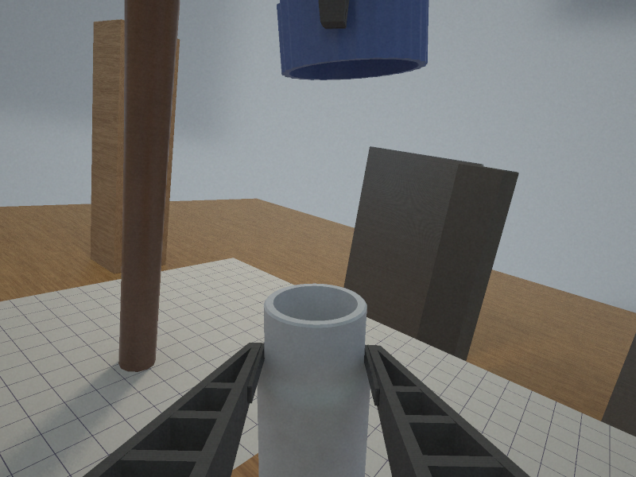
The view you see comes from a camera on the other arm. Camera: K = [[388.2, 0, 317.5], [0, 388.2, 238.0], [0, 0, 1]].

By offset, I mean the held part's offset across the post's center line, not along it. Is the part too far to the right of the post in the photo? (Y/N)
Y

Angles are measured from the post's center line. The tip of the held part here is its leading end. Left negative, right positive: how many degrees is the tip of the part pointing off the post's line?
4°
